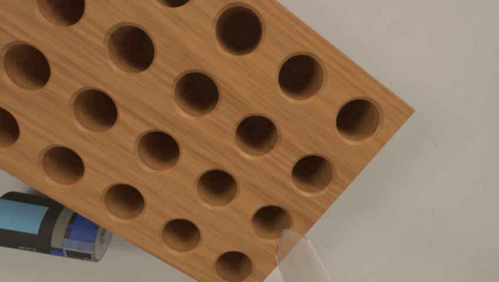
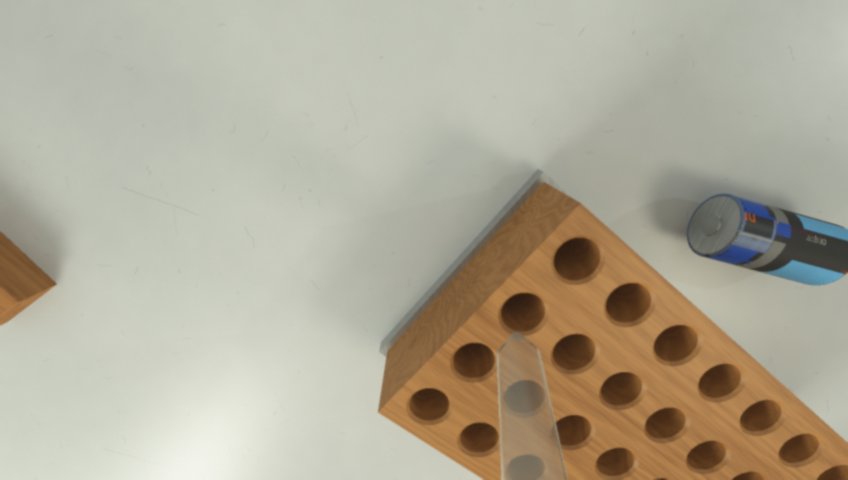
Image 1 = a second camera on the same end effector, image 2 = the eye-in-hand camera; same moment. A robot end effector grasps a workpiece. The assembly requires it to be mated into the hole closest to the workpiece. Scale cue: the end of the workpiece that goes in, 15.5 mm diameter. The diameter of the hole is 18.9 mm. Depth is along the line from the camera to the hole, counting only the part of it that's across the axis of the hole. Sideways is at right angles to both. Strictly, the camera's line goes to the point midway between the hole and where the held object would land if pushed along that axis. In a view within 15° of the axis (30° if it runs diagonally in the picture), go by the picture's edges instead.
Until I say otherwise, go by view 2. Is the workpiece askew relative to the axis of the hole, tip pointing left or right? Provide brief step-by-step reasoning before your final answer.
Tip at (516, 336)
50 mm back along its center line: (529, 438)
If it were straight, that would be at (558, 440)
The difference has a component of 26.3 px left
At about 3.71 px/mm, that's 26.3 / 3.71 = 7.1 mm
Its rear end leans asin(7.1 / 50) = 8° that way, so its tip points right
Answer: Right
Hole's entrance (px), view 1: (271, 224)
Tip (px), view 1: (285, 232)
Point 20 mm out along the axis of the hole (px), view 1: (273, 250)
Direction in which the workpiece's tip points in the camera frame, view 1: [-0.16, -0.30, 0.94]
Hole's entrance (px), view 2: (523, 314)
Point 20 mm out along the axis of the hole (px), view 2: (537, 341)
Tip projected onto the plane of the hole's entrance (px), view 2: (509, 320)
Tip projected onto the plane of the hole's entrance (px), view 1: (283, 218)

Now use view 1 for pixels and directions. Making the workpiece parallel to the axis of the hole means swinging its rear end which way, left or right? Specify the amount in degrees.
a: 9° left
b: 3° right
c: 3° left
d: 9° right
a

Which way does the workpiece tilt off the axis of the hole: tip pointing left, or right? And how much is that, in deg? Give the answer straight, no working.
Left, 9°
